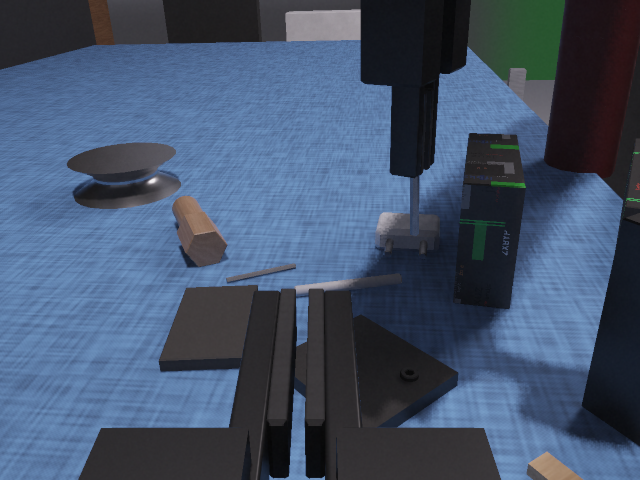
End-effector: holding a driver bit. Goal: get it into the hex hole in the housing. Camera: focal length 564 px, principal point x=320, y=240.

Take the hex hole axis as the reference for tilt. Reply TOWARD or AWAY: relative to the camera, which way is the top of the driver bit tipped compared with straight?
AWAY
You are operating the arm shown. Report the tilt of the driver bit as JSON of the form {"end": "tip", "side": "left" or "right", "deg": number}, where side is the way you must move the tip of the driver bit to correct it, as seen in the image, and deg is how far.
{"end": "tip", "side": "left", "deg": 2.2}
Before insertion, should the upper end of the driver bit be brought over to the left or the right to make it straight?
right
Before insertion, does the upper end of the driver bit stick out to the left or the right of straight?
left
